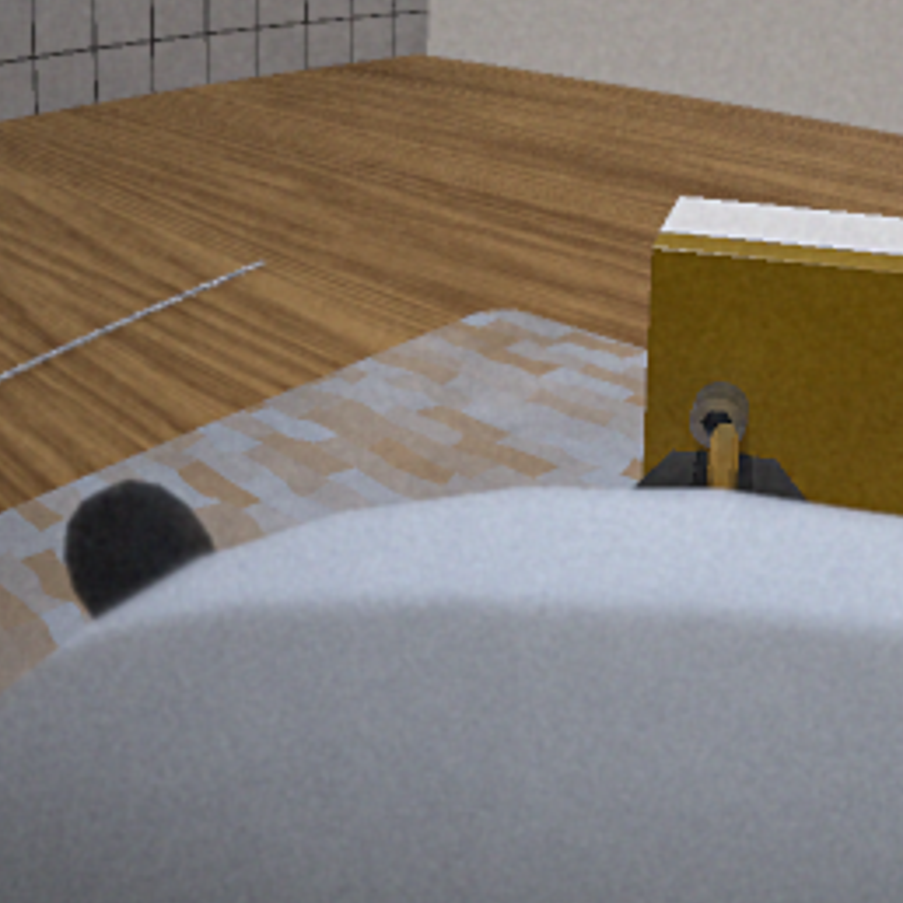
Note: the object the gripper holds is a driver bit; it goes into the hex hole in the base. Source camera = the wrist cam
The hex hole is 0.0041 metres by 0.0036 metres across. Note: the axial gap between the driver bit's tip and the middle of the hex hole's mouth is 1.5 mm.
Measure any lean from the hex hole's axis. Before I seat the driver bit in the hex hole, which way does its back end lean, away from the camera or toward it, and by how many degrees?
Toward the camera, by 12.2 degrees.
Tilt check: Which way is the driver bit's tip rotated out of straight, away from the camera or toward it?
The tip is rotated 12.2° away from the camera.
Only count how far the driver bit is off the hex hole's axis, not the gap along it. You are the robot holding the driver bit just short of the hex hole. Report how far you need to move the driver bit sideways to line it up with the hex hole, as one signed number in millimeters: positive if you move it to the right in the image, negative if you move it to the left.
-1.3 mm
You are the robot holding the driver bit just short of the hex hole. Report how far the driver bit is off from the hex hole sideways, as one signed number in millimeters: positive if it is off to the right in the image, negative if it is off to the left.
+1.3 mm
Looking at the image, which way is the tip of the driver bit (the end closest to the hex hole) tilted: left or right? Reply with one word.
left
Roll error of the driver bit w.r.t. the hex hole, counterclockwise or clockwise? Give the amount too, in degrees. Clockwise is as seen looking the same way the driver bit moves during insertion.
Hard to tell from this view: somewhere between 15.0° clockwise and 20.0° counterclockwise. I'd look again from closer, or from another side.
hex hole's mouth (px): (717, 424)
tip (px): (725, 434)
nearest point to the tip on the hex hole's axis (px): (715, 429)
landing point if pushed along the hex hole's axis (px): (726, 428)
